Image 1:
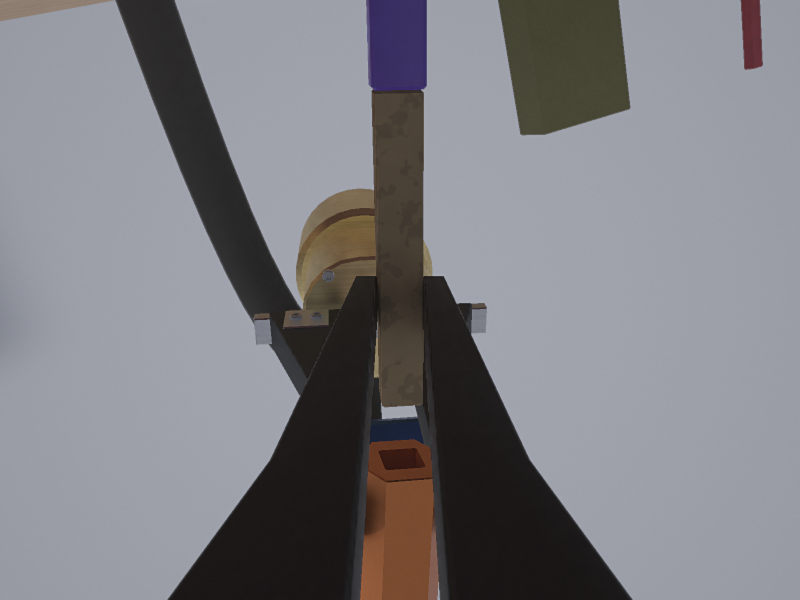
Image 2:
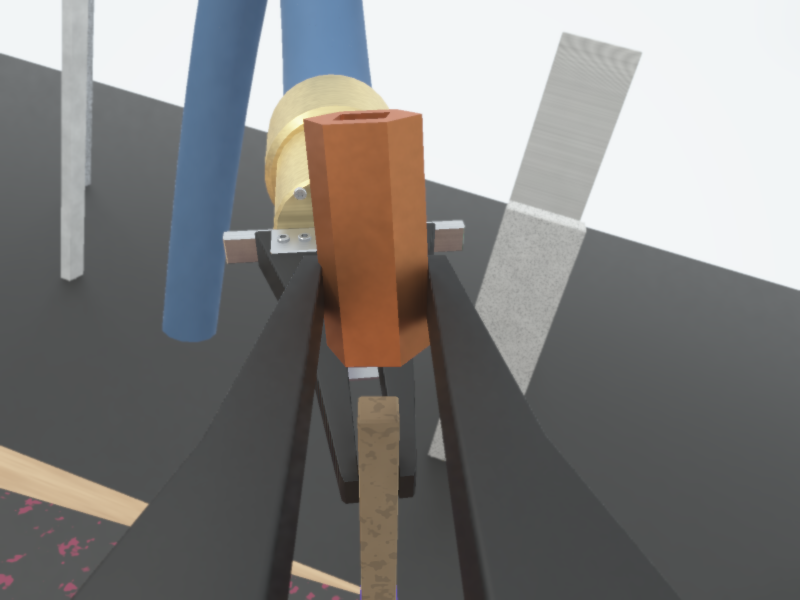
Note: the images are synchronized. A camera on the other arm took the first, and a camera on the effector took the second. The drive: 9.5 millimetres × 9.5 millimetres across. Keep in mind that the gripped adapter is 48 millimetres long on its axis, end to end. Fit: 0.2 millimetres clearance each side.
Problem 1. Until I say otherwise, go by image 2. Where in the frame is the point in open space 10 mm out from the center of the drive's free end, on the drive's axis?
(378, 372)
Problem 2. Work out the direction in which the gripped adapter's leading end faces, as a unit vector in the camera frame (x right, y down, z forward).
[0.05, 0.92, 0.39]
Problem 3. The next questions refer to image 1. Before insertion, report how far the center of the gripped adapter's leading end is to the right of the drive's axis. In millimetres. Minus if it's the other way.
0
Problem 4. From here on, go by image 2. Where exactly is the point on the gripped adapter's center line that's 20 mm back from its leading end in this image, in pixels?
(372, 259)
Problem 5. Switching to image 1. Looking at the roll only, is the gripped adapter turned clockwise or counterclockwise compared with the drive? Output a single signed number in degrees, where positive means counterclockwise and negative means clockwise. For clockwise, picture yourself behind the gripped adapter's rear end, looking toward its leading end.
-7
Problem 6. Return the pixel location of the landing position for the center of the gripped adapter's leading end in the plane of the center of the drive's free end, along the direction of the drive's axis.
(400, 397)
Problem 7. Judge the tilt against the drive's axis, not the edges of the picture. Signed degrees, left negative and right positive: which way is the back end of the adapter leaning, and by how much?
-3°
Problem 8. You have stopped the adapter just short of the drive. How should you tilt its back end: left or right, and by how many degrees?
Right, 3°
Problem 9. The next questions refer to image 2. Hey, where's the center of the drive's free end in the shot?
(378, 407)
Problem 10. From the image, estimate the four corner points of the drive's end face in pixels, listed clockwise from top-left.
(360, 396), (395, 396), (397, 419), (360, 419)
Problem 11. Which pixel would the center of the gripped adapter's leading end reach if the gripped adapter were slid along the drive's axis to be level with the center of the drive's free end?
(378, 407)
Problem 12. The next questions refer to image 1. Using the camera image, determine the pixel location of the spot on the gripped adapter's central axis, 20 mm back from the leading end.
(398, 531)
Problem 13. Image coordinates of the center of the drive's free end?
(400, 397)
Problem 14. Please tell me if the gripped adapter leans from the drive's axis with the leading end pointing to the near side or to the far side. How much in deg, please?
7 degrees to the far side
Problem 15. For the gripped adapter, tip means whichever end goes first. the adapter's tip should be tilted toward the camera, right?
yes
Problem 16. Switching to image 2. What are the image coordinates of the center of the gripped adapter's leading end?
(378, 345)
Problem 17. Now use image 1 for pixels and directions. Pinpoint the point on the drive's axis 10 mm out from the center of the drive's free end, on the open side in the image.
(401, 433)
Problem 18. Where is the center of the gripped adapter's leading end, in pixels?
(401, 458)
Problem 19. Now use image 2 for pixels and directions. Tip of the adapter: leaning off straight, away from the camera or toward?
Toward
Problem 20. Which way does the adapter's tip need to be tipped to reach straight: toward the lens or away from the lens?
Away from the lens, by 7°.
